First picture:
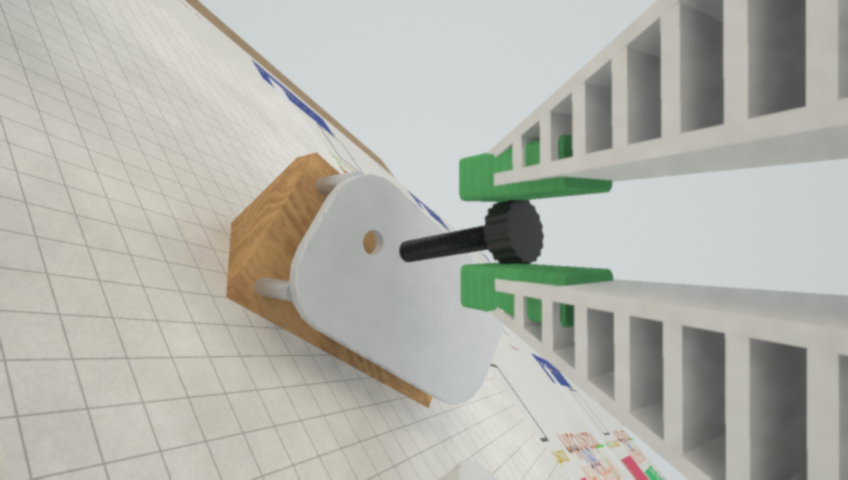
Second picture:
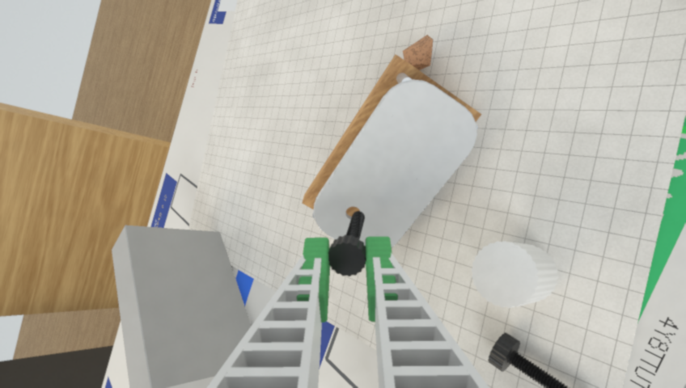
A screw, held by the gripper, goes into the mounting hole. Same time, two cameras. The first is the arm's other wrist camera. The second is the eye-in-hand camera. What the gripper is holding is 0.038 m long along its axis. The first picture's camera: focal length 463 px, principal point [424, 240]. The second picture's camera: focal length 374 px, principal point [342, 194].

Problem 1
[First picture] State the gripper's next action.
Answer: Tilt the screw's tail end 8.1° down in the image, pivoting on its leading end. Shift the screw 2 mm up in the image and 3 mm toward the camera. Then slide it straight in.
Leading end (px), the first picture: [406, 251]
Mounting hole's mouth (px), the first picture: [373, 242]
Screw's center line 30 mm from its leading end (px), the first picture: [497, 235]
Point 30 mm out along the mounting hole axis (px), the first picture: [452, 243]
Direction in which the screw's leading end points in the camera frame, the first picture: [-0.71, 0.14, 0.69]
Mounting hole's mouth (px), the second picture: [353, 213]
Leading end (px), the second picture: [358, 216]
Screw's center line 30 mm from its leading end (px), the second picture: [349, 249]
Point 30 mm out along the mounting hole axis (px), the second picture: [353, 245]
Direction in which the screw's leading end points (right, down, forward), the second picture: [0.16, -0.37, 0.92]
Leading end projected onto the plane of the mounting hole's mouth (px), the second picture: [358, 206]
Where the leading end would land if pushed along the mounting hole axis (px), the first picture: [382, 251]
